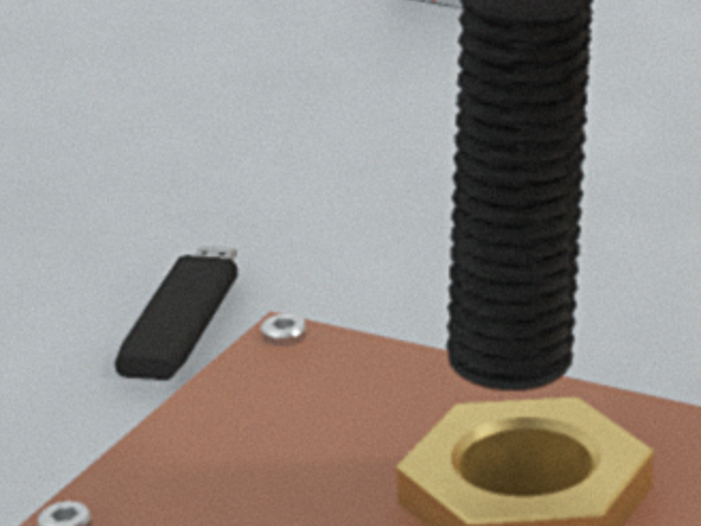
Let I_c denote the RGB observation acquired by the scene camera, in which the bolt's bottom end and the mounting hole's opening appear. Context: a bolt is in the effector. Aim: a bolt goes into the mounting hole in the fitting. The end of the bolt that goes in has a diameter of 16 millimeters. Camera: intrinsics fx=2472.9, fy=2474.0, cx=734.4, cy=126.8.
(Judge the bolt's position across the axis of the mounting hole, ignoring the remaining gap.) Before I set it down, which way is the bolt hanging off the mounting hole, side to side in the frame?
Left
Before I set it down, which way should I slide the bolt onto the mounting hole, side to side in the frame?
Right
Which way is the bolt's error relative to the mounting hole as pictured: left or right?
Left
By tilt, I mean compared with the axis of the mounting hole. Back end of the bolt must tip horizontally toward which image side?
Left
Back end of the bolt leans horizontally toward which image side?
Right
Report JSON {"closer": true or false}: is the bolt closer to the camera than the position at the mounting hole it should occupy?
{"closer": false}
